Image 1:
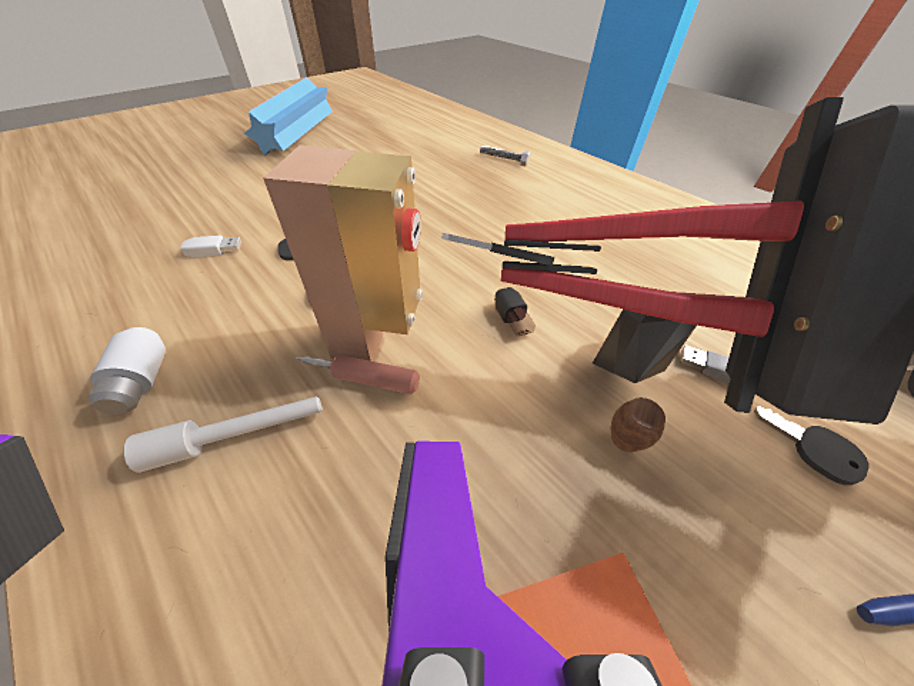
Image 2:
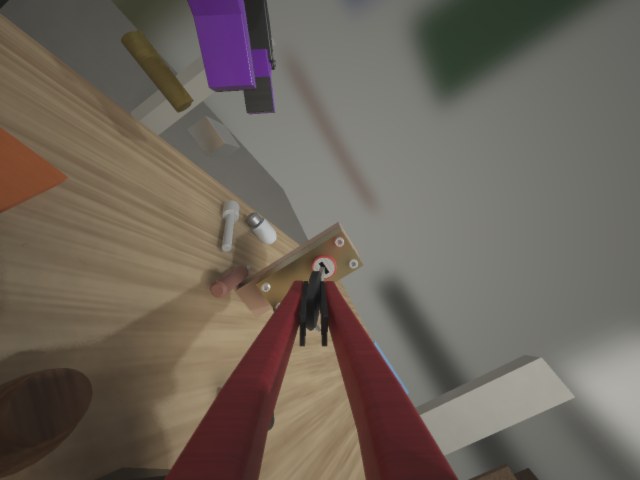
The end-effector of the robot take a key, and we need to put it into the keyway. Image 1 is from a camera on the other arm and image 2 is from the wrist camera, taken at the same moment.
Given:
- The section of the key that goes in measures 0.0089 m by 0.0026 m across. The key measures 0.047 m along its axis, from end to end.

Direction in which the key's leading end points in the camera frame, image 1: [-0.98, -0.22, -0.01]
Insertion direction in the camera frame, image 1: [-0.99, -0.13, 0.09]
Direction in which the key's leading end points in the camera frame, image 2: [0.14, -0.26, 0.96]
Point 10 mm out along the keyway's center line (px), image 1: (439, 233)
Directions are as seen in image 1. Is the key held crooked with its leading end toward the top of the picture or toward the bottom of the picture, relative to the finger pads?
Up
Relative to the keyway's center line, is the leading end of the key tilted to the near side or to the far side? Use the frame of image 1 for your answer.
Near side
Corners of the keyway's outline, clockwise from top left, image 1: (418, 221), (419, 228), (414, 240), (413, 233)
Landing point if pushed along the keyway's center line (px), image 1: (415, 232)
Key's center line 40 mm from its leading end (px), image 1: (535, 256)
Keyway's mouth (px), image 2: (324, 267)
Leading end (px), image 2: (322, 271)
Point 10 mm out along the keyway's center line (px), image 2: (323, 272)
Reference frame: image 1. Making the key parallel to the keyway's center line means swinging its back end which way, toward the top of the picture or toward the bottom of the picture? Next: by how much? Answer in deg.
Up, 6 deg
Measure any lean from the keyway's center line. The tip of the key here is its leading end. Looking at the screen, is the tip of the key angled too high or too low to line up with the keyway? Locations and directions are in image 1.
Too high
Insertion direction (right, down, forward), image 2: [0.03, -0.20, 0.98]
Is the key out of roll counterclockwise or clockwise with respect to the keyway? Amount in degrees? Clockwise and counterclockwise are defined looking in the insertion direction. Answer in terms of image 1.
Clockwise, 33 deg
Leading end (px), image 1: (442, 235)
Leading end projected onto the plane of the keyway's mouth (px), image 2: (322, 266)
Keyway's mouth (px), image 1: (416, 230)
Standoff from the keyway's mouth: 11.4 mm
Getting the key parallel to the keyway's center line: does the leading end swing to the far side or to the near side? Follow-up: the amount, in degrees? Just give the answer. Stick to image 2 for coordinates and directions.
Far side, 4 deg
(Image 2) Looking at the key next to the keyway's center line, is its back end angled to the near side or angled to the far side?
Far side
